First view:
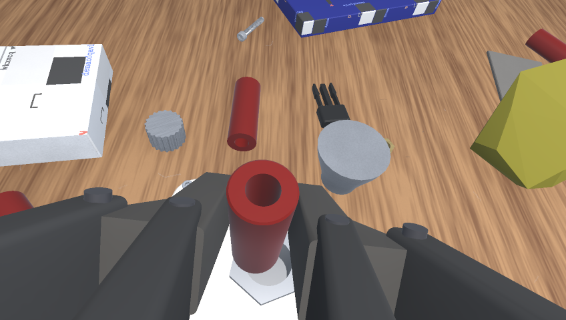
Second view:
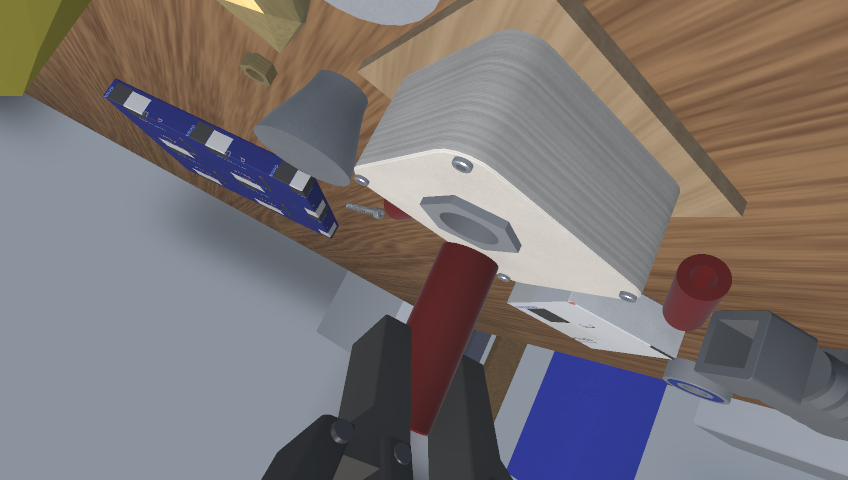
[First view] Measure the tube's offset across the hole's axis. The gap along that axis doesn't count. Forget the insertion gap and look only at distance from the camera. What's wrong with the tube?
Too far from the camera.

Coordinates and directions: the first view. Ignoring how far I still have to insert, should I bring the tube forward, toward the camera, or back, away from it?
I should bring it forward.

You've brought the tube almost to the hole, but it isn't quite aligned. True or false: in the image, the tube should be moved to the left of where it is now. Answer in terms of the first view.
False

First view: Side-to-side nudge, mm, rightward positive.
5.9 mm

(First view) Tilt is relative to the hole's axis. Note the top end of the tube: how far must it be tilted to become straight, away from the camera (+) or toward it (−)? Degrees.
3°

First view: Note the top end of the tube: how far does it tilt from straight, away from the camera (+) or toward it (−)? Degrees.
-3°
